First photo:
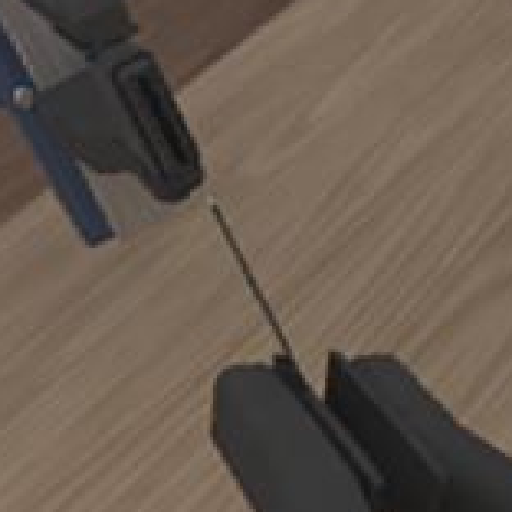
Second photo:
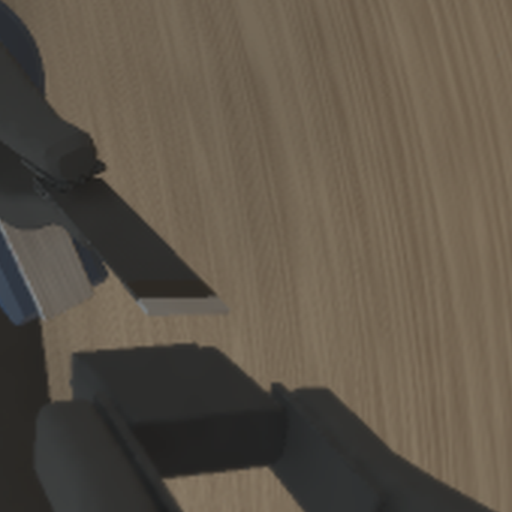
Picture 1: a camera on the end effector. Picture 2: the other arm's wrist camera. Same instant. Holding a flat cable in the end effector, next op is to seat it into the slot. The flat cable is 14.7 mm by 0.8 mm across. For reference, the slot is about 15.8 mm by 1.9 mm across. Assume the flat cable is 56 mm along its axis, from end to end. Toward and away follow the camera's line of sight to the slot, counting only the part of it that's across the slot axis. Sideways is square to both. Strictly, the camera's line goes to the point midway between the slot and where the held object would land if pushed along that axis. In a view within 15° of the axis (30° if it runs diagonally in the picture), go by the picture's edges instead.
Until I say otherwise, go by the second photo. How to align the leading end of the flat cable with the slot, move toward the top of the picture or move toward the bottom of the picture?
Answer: Down

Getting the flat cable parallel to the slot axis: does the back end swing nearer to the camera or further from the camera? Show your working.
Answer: Tip at (189, 312)
50 mm back along its center line: (77, 189)
If it were straight, that would be at (77, 222)
The difference has a component of 22.4 px nearer to the camera
At about 4.61 px/mm, that's 22.4 / 4.61 = 4.9 mm
Its back end leans asin(4.9 / 50) = 6° that way, so its tip points further from the camera
Final answer: Further

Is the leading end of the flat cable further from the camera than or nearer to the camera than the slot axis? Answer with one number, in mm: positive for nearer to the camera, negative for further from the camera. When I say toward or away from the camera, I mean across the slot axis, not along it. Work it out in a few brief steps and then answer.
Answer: The second photo: tip at (189, 312), slot at (133, 363)
The first photo: tip at (228, 236), slot at (164, 122)
Let g be the gap along the axis, d the offset away from the second photo's camera, and s the offset downward in the second photo
s ≈ -11.2 mm
In the second photo it looks -0.7 mm out along the axis: 0.56 g - 0.83 d - 0.06 s = -0.7
In the first photo it looks 17.7 mm out along the axis: 0.33 g + 0.92 d - 0.22 s = 17.7
Solving: g = 14.4 mm, d = 11.4 mm
Final answer: -11.4

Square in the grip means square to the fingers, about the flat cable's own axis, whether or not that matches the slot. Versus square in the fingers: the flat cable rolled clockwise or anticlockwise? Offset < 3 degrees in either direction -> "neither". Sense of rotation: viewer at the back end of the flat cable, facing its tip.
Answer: Anticlockwise

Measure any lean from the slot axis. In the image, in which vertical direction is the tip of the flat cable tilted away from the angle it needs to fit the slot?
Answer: Down

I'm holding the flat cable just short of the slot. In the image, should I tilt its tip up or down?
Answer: Up
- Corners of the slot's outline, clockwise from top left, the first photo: (137, 81), (148, 76), (190, 162), (180, 167)
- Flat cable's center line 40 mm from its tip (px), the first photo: (290, 358)
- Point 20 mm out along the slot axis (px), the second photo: (83, 311)
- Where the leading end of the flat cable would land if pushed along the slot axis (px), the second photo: (232, 349)
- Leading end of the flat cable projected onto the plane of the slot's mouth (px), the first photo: (200, 210)
